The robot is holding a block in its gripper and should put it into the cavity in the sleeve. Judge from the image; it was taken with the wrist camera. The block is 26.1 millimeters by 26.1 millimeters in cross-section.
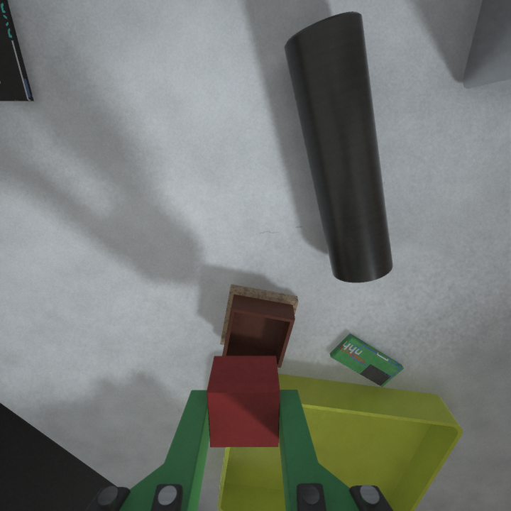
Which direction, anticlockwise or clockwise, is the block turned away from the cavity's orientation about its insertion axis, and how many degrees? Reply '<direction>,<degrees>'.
anticlockwise,11
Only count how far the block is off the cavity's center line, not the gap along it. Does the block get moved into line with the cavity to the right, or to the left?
right
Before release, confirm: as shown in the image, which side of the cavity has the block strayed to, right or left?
Left
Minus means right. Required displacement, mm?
-4.2 mm
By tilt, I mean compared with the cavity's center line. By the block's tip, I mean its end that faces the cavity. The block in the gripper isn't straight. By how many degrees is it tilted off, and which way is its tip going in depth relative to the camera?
6°, tip away from the camera
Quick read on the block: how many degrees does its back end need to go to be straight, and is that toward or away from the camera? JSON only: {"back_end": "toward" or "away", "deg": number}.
{"back_end": "away", "deg": 6}
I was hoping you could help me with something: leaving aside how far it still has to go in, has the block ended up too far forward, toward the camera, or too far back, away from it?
back
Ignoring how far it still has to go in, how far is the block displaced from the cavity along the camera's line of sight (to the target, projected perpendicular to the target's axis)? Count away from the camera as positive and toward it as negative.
+3.0 mm
